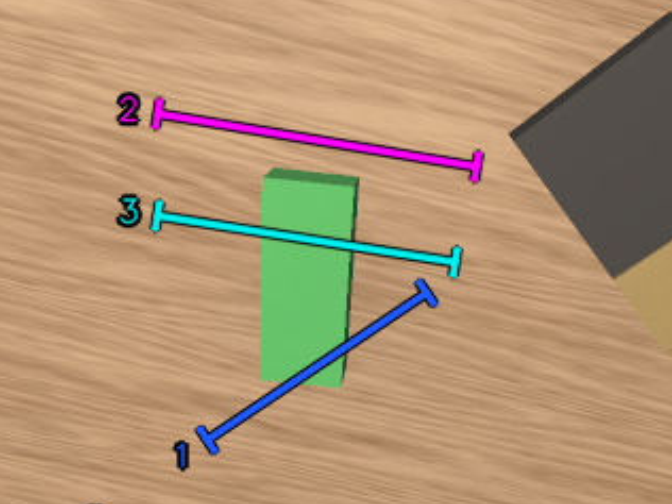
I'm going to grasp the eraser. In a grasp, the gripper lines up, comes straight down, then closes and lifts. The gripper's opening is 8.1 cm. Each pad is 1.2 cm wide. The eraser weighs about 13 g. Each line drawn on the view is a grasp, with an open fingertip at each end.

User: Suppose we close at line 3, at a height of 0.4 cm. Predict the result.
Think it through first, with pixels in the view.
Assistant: Open fingertips: [157, 215] and [455, 262]
Way in: clear.
The fingers overlap it by 0.8 cm from their tips.
Width at the pads: 2.3 cm
Once gripped, the pads press on it head-on.
Weight: about 13 g
Center of mass: [308, 280], 1.1 cm horizontally from the middle of where it's gripped
The pads can hold that.
Answer: It's held firmly, and lifts cleanly.
